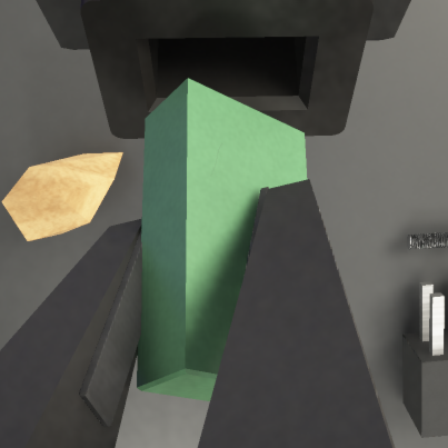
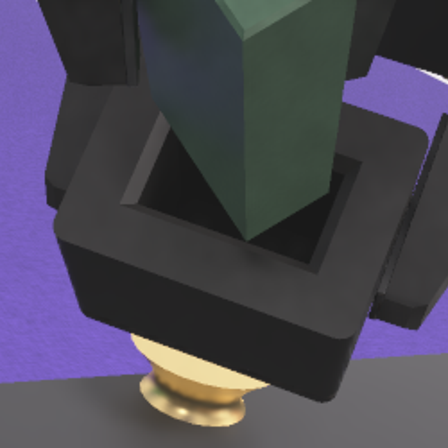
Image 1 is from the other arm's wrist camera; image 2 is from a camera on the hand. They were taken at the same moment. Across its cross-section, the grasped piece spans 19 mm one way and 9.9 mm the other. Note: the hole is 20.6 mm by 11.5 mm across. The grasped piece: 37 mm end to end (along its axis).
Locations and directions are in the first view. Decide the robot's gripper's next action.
Swing the grasped piece's back end 3° towards the camera, pivoting on its tip. Roll it 37° counterclockwise, as seen from its back end. Then push it straight in.
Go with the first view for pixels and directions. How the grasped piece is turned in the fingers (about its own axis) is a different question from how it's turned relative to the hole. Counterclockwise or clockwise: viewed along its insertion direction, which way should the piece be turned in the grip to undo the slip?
It should be turned clockwise in the grip.
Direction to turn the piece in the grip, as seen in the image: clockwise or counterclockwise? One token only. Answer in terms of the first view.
clockwise
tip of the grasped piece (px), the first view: (226, 123)
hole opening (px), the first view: (227, 76)
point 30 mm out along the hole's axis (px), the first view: (232, 274)
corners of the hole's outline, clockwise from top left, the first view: (147, 46), (307, 44), (298, 103), (156, 105)
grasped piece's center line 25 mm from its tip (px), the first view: (228, 298)
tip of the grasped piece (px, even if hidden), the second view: (238, 146)
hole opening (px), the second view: (241, 183)
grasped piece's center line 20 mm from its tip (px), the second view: (235, 35)
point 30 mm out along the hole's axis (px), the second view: (245, 10)
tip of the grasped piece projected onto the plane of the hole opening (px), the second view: (238, 182)
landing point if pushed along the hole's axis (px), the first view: (225, 76)
